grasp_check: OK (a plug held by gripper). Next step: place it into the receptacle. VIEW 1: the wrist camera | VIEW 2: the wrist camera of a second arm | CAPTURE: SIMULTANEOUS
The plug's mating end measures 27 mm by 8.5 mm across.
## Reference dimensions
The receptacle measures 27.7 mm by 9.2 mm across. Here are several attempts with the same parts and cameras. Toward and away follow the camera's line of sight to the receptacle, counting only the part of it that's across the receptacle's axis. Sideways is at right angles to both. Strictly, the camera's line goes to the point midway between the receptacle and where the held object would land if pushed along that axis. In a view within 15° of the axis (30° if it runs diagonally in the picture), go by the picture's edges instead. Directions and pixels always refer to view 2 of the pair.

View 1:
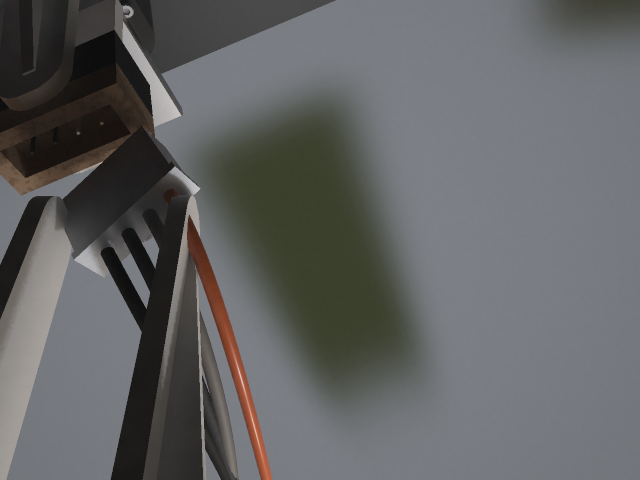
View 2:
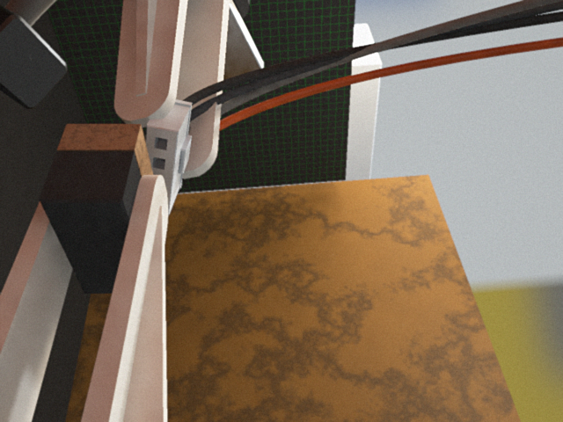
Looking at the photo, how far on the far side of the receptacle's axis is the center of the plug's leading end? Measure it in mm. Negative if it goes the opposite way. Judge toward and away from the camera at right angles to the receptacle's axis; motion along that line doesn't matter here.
4

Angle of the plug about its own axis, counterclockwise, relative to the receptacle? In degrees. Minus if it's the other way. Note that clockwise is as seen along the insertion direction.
11

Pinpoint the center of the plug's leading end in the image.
(157, 172)

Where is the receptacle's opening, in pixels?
(120, 177)

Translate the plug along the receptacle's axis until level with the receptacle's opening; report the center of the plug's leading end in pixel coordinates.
(153, 194)

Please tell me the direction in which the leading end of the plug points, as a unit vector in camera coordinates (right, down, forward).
[-0.03, 0.52, -0.85]

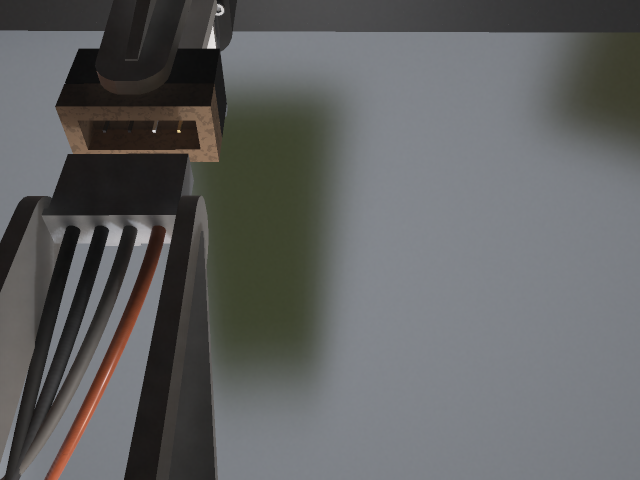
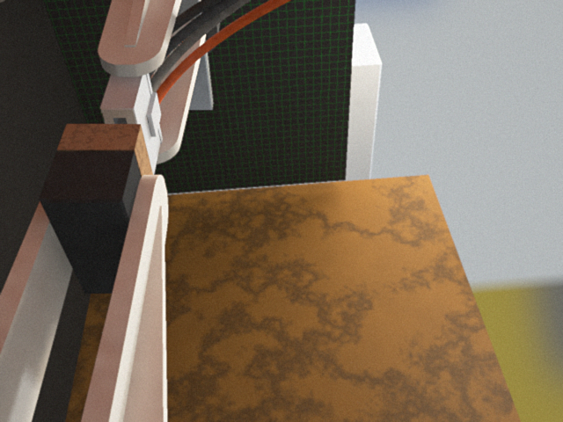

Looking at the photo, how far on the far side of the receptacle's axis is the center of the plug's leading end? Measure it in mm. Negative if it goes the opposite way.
0

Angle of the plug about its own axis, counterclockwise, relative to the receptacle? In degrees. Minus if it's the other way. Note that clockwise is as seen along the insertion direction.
0

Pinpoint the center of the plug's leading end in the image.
(127, 148)

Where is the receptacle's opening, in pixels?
(120, 177)

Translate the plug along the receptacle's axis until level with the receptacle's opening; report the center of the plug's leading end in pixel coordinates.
(120, 177)

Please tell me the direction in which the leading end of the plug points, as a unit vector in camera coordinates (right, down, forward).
[0.00, 0.76, -0.65]
